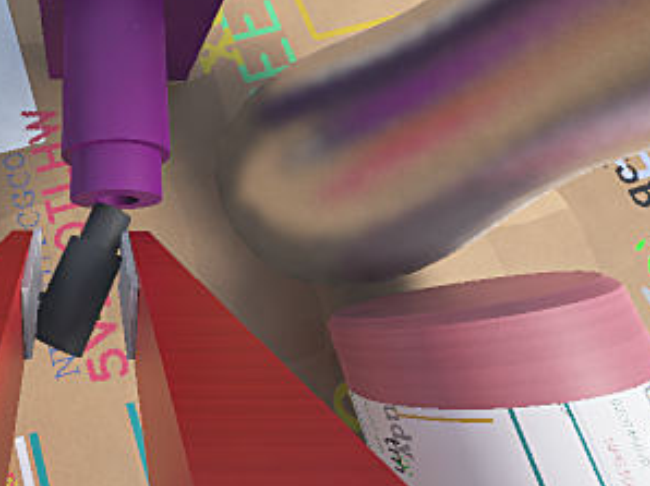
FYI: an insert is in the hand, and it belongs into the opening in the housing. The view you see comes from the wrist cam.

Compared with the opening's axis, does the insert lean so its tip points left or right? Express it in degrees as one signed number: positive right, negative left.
24
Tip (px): (113, 210)
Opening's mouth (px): (116, 200)
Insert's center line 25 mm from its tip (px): (61, 327)
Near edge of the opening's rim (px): (116, 195)
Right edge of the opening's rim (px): (139, 200)
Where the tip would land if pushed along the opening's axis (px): (113, 202)
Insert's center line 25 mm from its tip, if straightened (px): (114, 339)
